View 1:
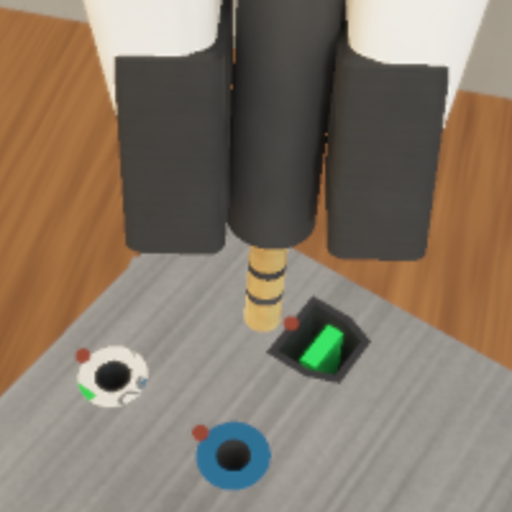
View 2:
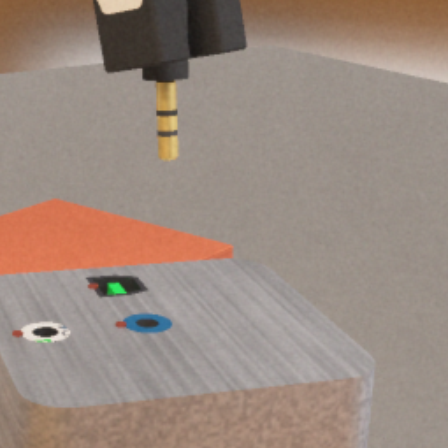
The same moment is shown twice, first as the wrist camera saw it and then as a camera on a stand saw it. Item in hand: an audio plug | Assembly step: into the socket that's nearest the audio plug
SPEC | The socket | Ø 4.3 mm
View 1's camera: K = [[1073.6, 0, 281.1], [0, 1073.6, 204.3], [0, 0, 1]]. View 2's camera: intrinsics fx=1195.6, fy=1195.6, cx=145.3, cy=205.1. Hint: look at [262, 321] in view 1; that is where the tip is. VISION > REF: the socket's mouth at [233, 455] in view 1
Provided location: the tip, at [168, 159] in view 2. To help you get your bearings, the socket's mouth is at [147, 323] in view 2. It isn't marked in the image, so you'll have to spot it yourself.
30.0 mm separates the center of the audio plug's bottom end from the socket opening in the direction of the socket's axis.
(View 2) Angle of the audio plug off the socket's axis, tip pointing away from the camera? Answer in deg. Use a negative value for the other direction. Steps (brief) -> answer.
Tip at [168, 159]
10 mm back along its center line: [166, 102]
If it were straight, that would be at [170, 103]
The difference has a component of 1.4 px farther from the camera
At about 1.22 px/mm, that's 1.4 / 1.22 = 1.1 mm
Its back end leans asin(1.1 / 10) = 6° that way, so its tip points closer to the camera
Answer: -6
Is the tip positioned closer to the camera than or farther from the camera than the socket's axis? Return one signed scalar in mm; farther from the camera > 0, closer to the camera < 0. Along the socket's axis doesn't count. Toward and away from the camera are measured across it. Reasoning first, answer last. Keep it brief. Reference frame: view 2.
View 2: tip at [168, 159], socket at [147, 323]
View 1: tip at [262, 321], socket at [233, 455]
Let g be the gap along the axis, d the offset away from view 2's camera, and s the offset to the right in view 2
s ≈ 2.6 mm
In view 2 it looks 28.5 mm out along the axis: 0.92 g + 0.39 d = 28.5
In view 1 it looks 3.1 mm across the axis (right is positive): 0.83 d + 0.56 s = 3.1
Solving: g = 30.1 mm, d = 2.0 mm
Answer: 2.0
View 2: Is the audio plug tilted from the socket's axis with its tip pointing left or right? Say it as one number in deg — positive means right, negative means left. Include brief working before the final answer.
Tip at [168, 159]
10 mm back along its center line: [166, 102]
If it were straight, that would be at [170, 103]
The difference has a component of 4.3 px left
At about 5.81 px/mm, that's 4.3 / 5.81 = 0.7 mm
Its back end leans asin(0.7 / 10) = 4° that way, so its tip points right
Answer: 4
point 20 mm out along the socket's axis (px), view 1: [231, 367]
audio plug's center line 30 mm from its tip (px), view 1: [284, 70]
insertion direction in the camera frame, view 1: [-0.02, 0.64, 0.77]
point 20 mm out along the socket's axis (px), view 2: [151, 217]
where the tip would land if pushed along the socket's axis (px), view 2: [161, 319]
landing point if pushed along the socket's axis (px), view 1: [259, 462]
